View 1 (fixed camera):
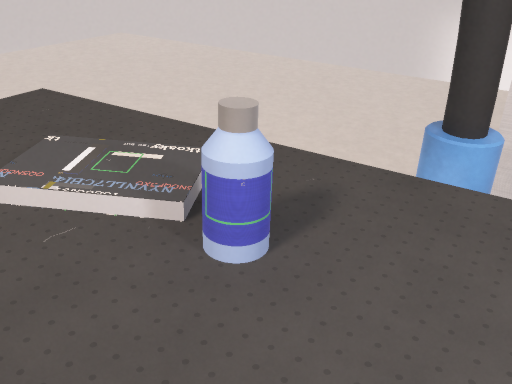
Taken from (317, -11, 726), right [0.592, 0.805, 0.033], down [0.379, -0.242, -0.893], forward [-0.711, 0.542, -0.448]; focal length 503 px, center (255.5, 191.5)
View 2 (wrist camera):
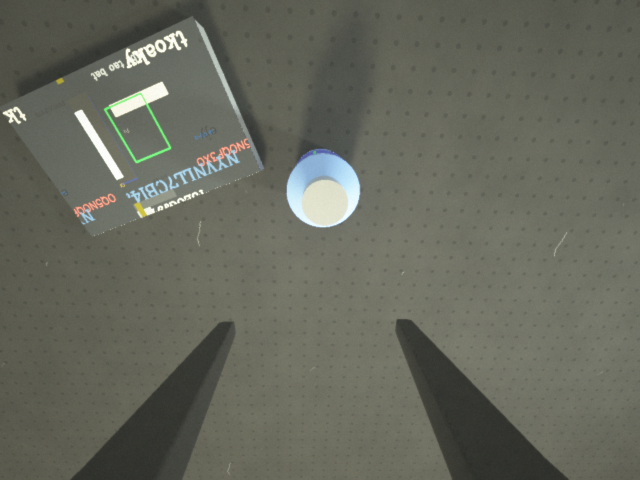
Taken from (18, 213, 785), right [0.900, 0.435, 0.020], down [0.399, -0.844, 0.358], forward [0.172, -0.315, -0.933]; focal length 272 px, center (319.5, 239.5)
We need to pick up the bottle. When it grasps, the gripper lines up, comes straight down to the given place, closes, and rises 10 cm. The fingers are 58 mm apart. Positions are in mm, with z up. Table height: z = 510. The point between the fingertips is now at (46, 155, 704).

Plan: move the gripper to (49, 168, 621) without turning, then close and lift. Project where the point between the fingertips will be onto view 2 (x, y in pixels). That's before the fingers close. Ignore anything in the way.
(328, 227)

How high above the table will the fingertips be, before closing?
111 mm

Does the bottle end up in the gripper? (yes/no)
no
